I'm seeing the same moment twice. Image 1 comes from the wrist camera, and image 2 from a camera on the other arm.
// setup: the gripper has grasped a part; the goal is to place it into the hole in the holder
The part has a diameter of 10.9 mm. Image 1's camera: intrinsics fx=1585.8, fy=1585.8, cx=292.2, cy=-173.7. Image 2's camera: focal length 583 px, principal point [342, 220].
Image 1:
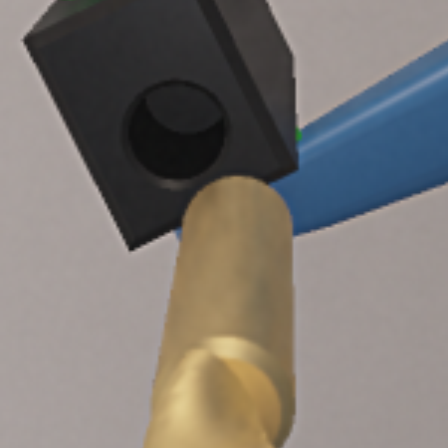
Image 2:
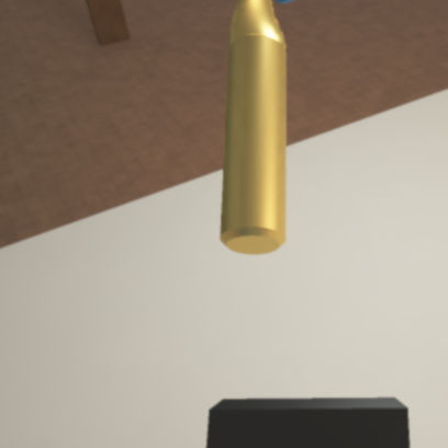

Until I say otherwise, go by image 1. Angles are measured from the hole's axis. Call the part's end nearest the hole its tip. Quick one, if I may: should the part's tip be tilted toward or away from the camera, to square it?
Away
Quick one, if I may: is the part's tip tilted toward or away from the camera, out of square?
Toward
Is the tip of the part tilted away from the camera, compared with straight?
No
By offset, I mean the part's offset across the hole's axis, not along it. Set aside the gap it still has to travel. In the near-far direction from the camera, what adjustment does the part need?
Move it nearer the camera.
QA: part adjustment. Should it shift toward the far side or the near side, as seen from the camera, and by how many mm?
Near side, 1.6 mm
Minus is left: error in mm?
8.2 mm
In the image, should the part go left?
Yes
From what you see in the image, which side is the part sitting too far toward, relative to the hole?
The right
